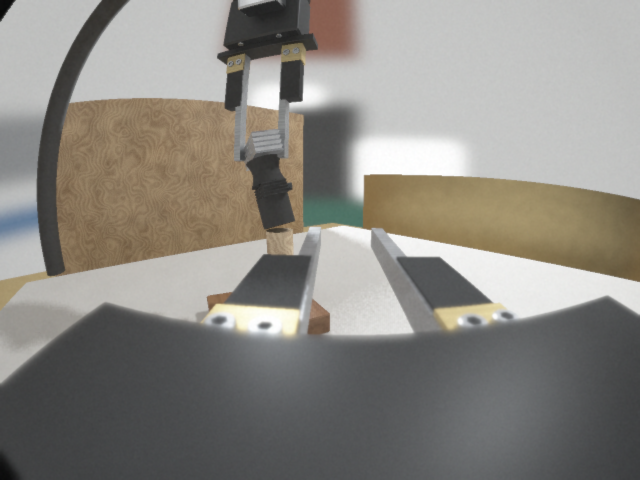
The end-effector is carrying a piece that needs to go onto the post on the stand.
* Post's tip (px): [279, 230]
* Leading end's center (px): [279, 225]
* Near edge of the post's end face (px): [279, 232]
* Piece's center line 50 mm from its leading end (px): [264, 164]
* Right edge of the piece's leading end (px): [295, 221]
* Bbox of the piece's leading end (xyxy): [264, 221, 295, 229]
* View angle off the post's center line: 80 degrees
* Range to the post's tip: 19.0 cm
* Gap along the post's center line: 3.7 mm
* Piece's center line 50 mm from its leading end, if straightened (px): [278, 160]
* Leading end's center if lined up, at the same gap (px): [279, 225]
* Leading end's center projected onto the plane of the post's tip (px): [279, 230]

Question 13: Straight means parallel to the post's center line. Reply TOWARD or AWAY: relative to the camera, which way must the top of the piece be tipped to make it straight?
TOWARD

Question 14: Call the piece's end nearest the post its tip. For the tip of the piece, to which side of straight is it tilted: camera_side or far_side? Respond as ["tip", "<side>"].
["tip", "camera_side"]

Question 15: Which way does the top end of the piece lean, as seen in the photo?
Left

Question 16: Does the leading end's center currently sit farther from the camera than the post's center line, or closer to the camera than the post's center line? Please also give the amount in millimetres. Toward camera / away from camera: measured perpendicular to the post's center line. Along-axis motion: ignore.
Can't tell exactly from this view: somewhere between 3.0 mm closer and 15.0 mm farther. I'd look again from closer, or from another side.

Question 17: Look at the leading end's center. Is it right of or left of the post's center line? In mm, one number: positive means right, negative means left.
0.3
